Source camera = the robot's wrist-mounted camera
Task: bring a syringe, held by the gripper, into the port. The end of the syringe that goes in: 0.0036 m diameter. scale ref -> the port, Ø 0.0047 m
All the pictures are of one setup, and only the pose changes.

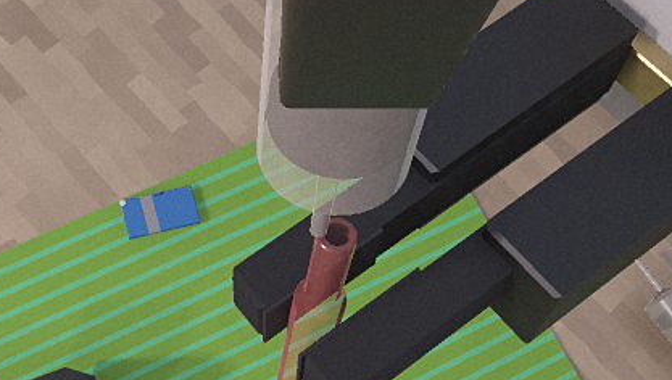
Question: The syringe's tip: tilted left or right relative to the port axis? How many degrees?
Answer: Right, 1°
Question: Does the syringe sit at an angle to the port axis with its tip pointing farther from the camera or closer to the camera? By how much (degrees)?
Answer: Closer, 1°
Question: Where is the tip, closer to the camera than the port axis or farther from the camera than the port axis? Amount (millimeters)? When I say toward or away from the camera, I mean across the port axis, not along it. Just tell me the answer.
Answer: Closer, 0.9 mm
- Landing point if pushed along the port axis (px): (317, 234)
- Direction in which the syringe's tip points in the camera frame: [-0.01, 0.46, 0.89]
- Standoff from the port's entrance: 1.4 mm

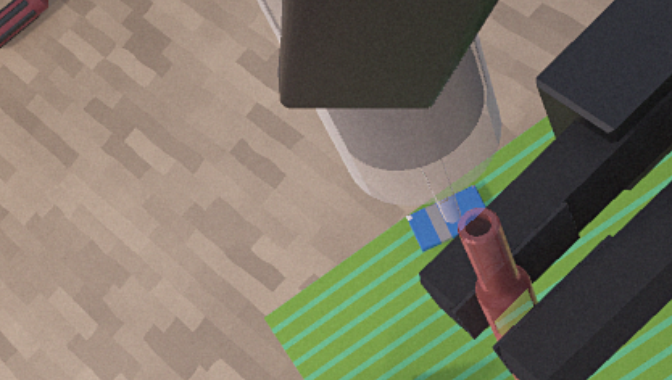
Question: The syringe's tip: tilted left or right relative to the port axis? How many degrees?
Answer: Left, 1°
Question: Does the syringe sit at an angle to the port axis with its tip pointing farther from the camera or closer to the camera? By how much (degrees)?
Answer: 0°
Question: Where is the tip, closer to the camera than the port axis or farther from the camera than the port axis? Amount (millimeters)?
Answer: Closer, 1.1 mm
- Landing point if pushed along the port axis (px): (461, 236)
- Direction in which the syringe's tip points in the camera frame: [0.39, 0.43, 0.81]
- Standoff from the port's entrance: 7.8 mm

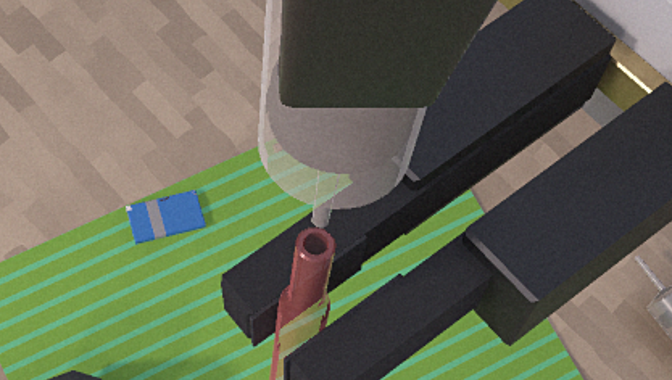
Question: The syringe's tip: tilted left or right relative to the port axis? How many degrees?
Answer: 0°
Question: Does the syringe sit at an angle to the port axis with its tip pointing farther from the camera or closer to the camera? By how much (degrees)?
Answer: 0°
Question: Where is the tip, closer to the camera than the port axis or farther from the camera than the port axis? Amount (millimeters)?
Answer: 0.0 mm
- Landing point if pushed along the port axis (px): (315, 243)
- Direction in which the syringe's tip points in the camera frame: [0.00, 0.44, 0.90]
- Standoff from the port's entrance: 8.4 mm
